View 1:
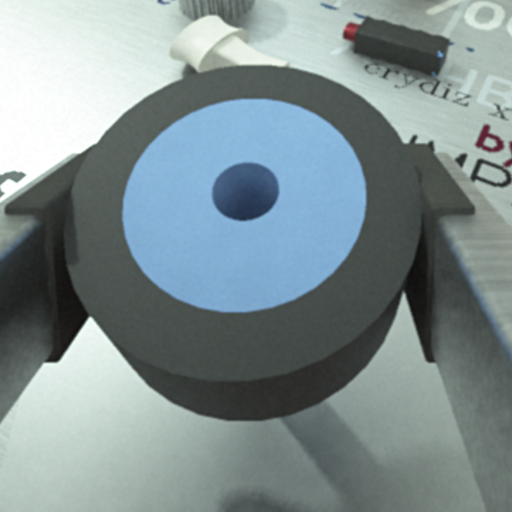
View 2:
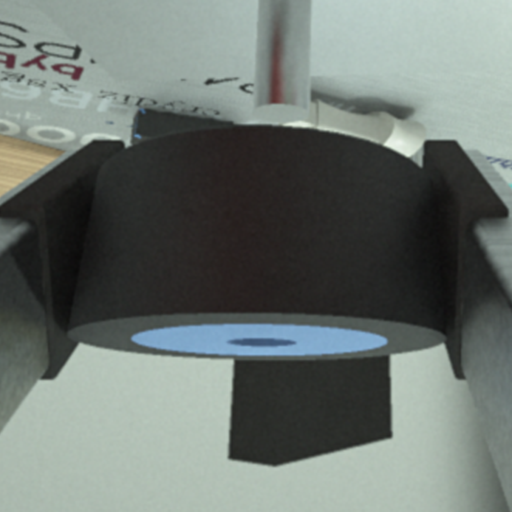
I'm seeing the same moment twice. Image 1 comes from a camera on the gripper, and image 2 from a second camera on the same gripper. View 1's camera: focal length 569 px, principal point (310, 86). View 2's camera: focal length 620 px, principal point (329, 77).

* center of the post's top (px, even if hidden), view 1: (254, 289)
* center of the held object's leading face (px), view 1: (256, 256)
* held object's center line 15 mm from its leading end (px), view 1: (249, 214)
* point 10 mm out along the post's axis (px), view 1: (250, 260)
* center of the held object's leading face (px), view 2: (269, 191)
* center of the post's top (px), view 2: (280, 113)
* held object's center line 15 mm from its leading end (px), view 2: (264, 290)
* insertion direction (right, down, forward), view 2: [0.01, -0.92, 0.38]
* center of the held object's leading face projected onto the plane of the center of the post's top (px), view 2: (272, 111)
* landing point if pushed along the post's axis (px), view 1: (260, 294)

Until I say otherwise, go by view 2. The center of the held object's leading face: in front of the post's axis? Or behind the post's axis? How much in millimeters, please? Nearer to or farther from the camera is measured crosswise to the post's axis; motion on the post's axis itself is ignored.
in front, 1.0 mm

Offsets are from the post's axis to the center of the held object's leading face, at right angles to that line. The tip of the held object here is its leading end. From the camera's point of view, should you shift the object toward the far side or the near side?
The far side

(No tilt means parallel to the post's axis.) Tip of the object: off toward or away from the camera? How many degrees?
Away, 7°

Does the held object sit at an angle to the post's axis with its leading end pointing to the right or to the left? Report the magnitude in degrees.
0 deg

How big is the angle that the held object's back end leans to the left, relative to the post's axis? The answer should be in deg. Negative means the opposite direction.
0

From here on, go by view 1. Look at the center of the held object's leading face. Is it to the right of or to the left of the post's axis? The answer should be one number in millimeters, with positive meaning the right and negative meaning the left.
+1.1

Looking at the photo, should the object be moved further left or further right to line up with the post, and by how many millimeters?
Further left, 1.1 mm
